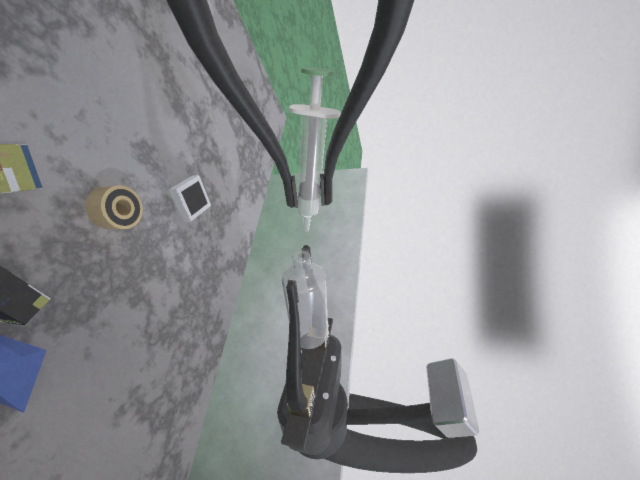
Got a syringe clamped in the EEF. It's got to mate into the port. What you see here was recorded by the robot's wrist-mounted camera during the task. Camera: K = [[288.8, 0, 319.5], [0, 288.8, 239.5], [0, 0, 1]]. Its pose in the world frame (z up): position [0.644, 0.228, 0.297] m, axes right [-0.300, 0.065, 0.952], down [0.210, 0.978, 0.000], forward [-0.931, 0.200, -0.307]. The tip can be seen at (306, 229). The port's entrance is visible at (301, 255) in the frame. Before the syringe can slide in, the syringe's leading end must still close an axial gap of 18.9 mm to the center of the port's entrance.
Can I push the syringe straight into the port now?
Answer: Not yet. Swing the syringe's rear end 8° to the left, pivoting on its tip. Move the syringe 4.3 mm to the left. Then slide it straight in.
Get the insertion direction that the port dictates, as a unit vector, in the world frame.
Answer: [-0.41, 0.90, -0.14]
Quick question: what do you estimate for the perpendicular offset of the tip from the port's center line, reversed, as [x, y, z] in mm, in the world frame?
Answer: [1.2, -0.1, -4.2]
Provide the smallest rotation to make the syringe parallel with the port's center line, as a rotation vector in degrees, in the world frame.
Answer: [6, 3, 3]
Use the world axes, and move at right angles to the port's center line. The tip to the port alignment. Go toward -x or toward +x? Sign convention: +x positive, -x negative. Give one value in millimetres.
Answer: +1.2
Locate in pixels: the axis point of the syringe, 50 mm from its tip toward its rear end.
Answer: (312, 139)
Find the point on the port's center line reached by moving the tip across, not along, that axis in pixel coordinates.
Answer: (298, 230)
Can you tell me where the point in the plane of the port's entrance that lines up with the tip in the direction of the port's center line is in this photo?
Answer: (308, 255)
